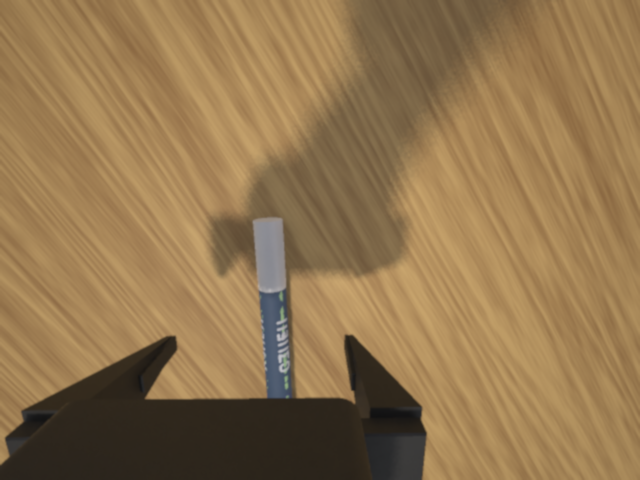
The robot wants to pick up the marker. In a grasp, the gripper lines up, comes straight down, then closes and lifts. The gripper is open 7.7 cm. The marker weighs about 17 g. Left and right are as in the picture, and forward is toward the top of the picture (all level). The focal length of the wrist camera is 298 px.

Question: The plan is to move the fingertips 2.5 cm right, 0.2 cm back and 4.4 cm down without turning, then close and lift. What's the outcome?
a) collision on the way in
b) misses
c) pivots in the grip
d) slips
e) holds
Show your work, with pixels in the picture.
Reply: Open fingertips: (252, 304) and (378, 304)
Their height above the table: 0.5 cm
Way in: clear.
The fingers overlap it by 1.1 cm from their tips.
Width at the pads: 1.6 cm
Once gripped, the pads press on it about 10° from head-on.
Weight: about 17 g
Center of mass: (275, 332), 1.7 cm horizontally from the middle of where it's gripped
The pads can hold that.
Answer: e

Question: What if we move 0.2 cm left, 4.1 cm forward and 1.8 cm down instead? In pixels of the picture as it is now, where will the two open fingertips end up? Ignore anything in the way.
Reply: (182, 247) and (339, 247)

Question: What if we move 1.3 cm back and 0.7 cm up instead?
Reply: (173, 375) and (345, 374)

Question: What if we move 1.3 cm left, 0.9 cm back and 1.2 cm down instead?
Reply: (163, 346) and (316, 345)

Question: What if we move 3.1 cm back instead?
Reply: (184, 400) and (342, 399)

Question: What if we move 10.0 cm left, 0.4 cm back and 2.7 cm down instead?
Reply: (15, 324) and (157, 323)

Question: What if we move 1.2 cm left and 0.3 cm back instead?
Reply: (151, 348) and (317, 347)
